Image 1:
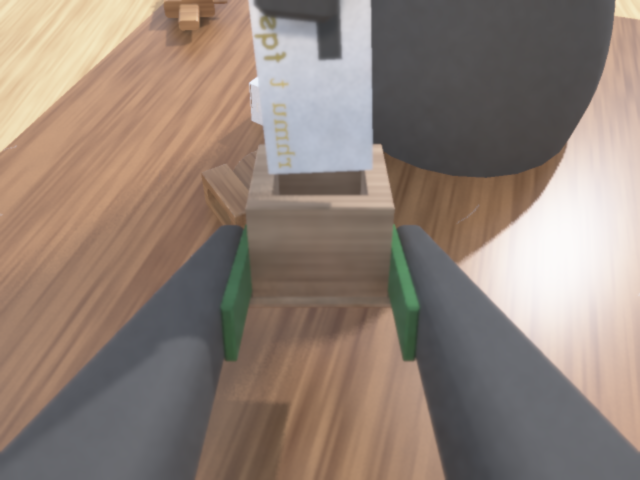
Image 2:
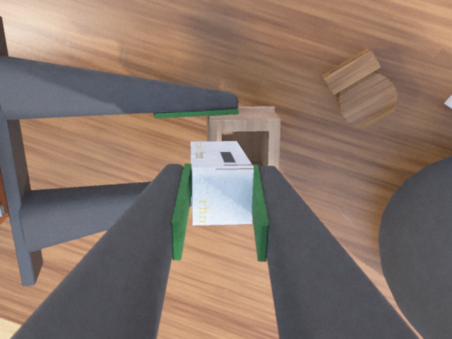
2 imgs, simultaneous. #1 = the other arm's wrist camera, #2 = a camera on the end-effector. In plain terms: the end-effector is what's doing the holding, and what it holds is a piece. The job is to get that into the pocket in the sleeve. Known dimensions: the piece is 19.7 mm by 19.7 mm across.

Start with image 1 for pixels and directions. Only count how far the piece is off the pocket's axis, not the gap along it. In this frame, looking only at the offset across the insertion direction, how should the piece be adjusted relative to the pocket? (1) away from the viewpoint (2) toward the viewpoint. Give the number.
1
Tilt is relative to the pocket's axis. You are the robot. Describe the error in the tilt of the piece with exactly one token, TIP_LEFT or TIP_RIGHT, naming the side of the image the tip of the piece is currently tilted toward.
TIP_RIGHT
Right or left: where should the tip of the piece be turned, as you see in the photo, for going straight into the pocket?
left
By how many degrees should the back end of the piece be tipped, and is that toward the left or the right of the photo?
3°, toward the right.
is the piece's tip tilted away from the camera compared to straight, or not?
no
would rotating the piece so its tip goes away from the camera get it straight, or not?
yes
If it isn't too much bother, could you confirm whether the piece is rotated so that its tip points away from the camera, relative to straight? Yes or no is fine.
No
